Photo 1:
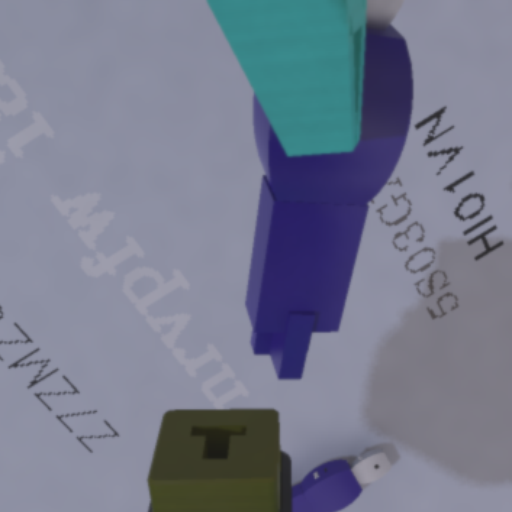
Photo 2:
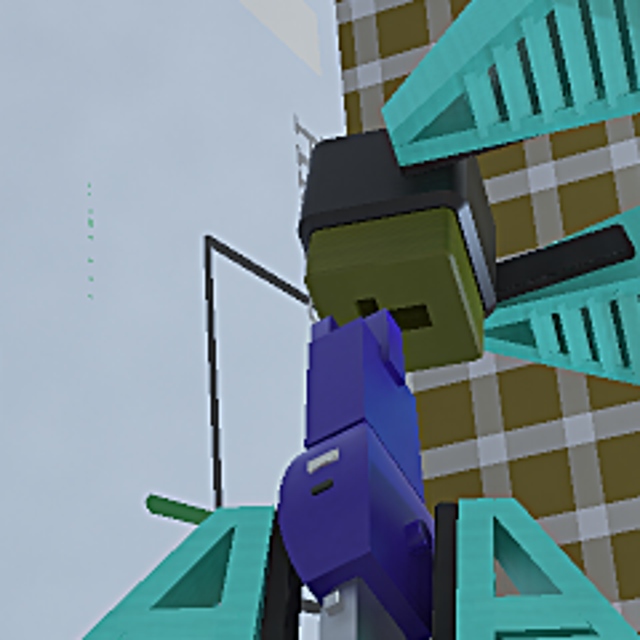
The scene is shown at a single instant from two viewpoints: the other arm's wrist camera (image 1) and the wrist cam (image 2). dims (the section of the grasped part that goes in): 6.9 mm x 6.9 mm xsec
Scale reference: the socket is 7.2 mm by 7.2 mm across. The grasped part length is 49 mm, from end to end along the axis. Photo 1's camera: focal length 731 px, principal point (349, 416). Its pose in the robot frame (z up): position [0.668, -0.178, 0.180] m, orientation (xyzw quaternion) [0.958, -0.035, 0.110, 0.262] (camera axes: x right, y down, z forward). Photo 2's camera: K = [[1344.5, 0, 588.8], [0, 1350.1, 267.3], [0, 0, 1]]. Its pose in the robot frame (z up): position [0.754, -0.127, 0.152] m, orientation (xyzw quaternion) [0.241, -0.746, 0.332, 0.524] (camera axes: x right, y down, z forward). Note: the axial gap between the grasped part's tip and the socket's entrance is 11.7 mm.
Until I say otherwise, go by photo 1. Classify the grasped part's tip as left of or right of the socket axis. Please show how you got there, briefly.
Tip at (283, 361), socket at (217, 441)
Gap along the axis ≈ 11.7 mm
Pushed straight in, it lands at (285, 439)
Its miss has a component of 68.3 px right
Scale that way ≈ 7.78 px/mm
Offset = 68.3 / 7.78 = 8.8 mm
Answer: right
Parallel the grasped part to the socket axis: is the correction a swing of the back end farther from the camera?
yes
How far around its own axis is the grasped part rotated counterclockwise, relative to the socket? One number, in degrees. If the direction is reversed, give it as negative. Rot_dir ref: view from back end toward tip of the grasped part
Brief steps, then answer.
Across its tip, its midline runs from (255, 362) to (310, 361)
Matched to the socket, that would run from (254, 358) to (311, 365)
So it's rolled about 14° counterclockwise
Answer: 14
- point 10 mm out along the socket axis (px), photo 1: (211, 376)
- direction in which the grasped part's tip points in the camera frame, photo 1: [-0.21, 0.72, 0.66]
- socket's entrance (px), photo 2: (395, 320)
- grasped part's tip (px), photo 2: (361, 334)
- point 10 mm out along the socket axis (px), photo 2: (390, 387)
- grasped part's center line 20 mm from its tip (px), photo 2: (365, 458)
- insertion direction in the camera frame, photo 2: [-0.06, -0.63, 0.78]
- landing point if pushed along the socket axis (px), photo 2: (369, 257)
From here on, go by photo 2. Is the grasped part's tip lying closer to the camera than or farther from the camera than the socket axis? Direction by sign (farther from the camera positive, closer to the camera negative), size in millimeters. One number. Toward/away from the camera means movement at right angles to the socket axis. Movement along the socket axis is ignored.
-8.2
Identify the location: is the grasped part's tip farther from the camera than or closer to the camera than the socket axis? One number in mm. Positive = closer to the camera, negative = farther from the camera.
8.2
